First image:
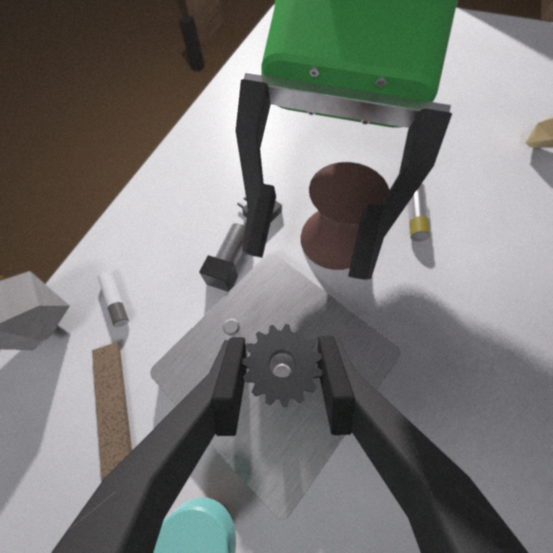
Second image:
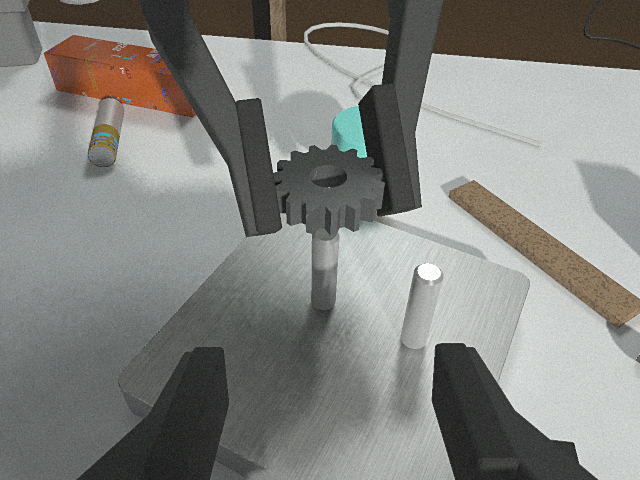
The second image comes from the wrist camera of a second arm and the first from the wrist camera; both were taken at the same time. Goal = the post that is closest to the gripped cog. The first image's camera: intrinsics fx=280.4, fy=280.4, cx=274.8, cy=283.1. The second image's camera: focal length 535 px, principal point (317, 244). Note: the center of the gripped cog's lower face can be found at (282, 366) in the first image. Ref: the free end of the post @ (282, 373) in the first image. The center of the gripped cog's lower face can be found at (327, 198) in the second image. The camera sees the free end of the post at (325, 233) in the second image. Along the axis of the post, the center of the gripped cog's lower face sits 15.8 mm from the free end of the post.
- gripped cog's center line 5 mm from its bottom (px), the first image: (282, 364)
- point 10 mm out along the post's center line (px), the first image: (282, 370)
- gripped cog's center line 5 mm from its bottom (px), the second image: (327, 185)
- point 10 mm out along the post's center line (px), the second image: (326, 210)
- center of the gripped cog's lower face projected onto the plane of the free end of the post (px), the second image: (326, 235)
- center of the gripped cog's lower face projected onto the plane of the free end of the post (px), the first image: (282, 370)
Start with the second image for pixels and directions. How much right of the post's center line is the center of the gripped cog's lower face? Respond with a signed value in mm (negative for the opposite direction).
0
